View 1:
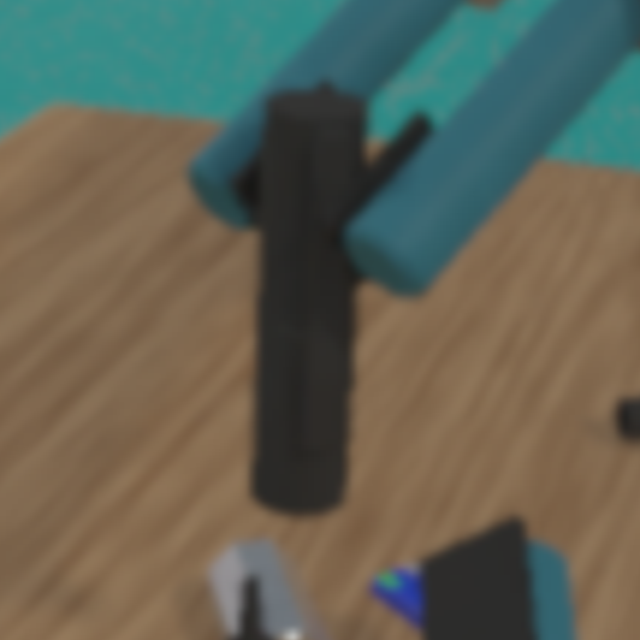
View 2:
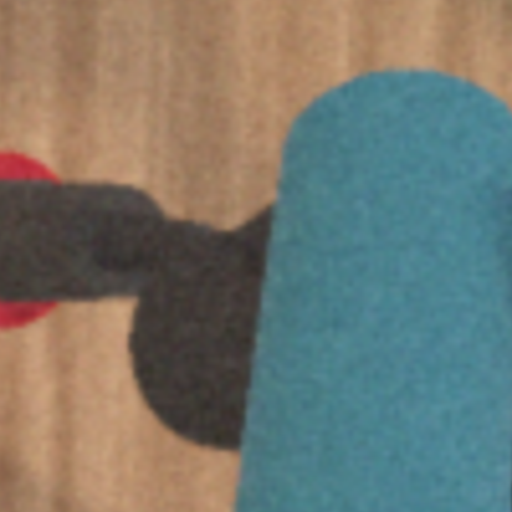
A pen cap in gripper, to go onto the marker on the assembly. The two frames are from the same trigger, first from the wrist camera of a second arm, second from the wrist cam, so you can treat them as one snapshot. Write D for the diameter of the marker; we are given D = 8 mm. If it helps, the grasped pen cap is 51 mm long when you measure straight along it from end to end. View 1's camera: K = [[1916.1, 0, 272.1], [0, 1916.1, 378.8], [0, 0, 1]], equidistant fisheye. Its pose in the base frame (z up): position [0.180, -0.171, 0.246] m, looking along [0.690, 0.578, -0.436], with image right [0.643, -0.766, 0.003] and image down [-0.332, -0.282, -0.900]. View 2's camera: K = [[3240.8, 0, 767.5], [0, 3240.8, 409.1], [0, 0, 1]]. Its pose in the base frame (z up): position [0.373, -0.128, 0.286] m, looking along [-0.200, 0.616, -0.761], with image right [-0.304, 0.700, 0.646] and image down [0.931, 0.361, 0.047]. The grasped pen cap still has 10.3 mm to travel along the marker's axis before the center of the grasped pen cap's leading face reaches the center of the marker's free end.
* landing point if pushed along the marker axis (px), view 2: (134, 334)
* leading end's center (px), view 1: (298, 495)
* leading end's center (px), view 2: (226, 339)
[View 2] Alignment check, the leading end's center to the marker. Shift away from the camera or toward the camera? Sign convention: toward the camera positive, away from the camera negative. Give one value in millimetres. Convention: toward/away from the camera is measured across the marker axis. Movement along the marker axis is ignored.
-4.4
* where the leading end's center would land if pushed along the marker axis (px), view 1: (297, 565)
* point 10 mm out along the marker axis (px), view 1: (250, 511)
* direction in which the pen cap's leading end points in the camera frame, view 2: [-0.63, -0.07, 0.78]
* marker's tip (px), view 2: (203, 243)
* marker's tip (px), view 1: (250, 580)
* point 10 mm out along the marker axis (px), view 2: (293, 244)
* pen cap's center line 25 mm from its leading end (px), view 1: (307, 311)
